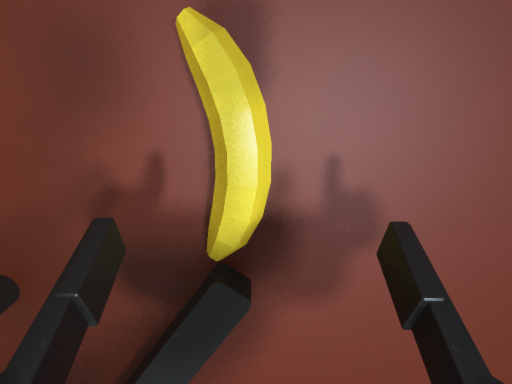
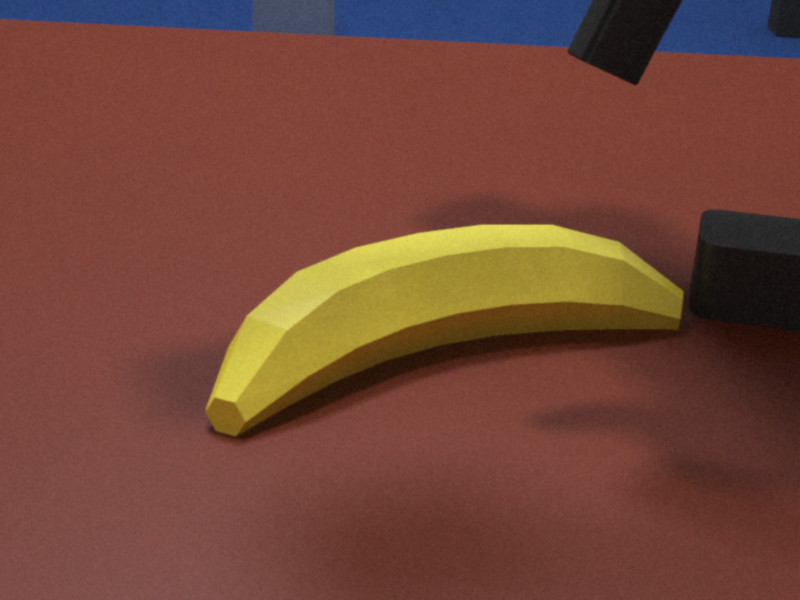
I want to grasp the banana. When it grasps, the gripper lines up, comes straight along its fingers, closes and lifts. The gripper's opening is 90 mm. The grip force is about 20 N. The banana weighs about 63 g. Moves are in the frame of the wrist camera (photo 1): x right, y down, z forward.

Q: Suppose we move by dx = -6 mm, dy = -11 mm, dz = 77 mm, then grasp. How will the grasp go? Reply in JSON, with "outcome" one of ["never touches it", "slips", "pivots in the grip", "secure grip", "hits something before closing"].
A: {"outcome": "secure grip"}

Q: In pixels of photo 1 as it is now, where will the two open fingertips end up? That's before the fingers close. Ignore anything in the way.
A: (165, 197) and (320, 199)

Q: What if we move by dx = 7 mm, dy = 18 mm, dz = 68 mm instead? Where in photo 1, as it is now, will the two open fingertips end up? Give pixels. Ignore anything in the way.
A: (185, 249) and (346, 251)

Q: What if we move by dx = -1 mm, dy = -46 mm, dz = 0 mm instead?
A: (117, 99) and (378, 104)

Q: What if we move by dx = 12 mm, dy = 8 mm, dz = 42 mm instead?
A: (183, 240) and (373, 242)

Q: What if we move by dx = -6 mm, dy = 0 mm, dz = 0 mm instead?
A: (103, 235) and (364, 239)

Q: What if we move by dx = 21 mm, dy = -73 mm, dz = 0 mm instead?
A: (180, 20) and (441, 26)

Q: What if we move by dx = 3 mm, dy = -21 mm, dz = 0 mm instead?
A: (129, 172) and (390, 176)
